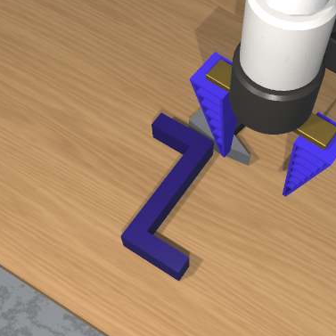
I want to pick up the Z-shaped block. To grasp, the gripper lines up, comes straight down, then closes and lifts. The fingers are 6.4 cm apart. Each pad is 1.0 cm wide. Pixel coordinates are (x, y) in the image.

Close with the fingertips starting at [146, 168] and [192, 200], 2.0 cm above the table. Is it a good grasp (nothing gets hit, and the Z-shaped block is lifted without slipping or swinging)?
Yes.
